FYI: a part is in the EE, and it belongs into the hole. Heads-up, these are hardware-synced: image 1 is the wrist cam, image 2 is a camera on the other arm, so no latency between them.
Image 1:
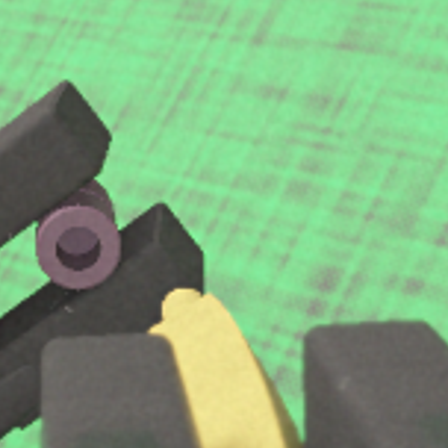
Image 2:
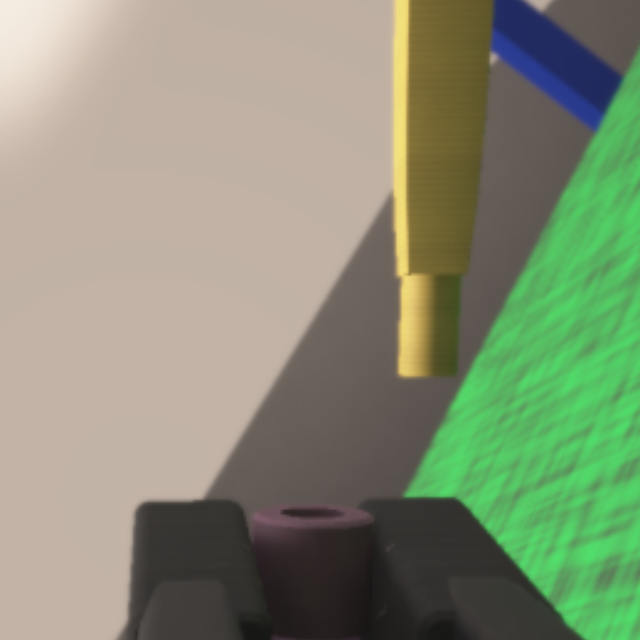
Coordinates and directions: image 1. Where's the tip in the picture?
x=184, y=309
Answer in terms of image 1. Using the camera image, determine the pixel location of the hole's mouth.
x=78, y=248
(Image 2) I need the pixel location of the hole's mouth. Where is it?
x=312, y=512
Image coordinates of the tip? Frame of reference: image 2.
x=427, y=375
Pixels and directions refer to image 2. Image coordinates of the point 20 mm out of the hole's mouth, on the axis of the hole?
x=319, y=266
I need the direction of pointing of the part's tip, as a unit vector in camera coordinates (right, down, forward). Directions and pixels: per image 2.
[0.00, 0.99, 0.15]
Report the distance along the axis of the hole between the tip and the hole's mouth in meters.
0.0110 m
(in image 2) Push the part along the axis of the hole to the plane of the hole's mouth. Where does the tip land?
x=422, y=501
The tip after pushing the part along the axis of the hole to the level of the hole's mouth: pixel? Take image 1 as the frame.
x=175, y=285
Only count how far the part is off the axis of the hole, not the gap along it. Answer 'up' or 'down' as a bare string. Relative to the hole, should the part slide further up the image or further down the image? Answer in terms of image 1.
up
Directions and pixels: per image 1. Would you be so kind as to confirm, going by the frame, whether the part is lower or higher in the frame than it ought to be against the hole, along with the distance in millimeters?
Lower, 4.3 mm
